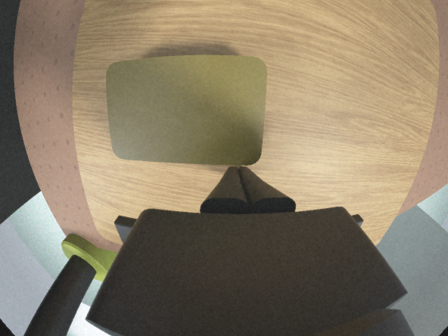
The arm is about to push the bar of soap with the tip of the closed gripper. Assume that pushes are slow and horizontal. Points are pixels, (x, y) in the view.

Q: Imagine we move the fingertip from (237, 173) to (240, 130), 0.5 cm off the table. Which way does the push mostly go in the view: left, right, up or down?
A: up

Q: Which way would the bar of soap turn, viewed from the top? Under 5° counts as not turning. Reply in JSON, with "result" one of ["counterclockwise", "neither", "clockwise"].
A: {"result": "counterclockwise"}
